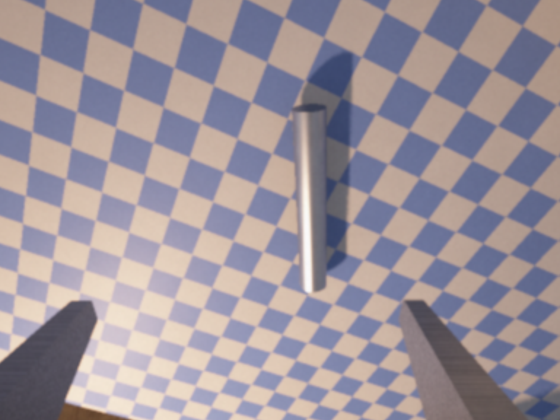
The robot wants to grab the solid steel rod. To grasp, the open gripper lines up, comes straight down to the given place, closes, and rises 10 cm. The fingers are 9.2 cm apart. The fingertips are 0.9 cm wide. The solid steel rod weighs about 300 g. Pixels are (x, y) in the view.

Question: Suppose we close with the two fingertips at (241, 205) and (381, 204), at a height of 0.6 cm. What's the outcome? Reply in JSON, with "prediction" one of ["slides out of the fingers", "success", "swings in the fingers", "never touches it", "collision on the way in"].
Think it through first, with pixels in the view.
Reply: Way in: clear.
The fingers overlap it by 1.4 cm from their tips.
Width at the pads: 2.0 cm
Once gripped, the pads press on it head-on.
Weight: about 300 g
Center of mass: (311, 207), 0.0 cm horizontally from the middle of where it's gripped
The pads can hold that.
Answer: {"prediction": "success"}
